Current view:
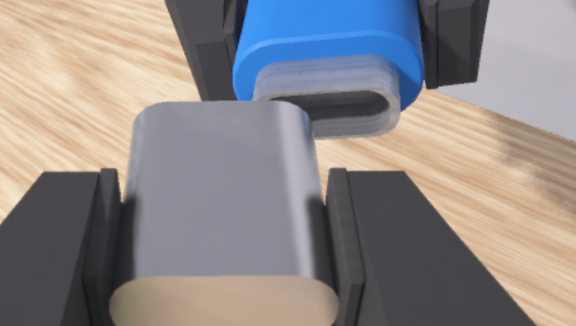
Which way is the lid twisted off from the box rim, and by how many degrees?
Clockwise, 10.9°
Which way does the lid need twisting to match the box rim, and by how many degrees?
Counterclockwise, 10.9°
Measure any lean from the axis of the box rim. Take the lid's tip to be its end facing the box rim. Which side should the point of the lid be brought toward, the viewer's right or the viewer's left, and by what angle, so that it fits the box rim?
The viewer's right, 8.2°
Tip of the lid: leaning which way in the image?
Left
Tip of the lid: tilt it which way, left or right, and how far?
8.2° to the right
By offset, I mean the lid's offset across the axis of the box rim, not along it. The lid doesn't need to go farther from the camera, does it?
Yes, it does.
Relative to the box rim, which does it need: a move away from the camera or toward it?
away
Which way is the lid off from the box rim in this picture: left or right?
left
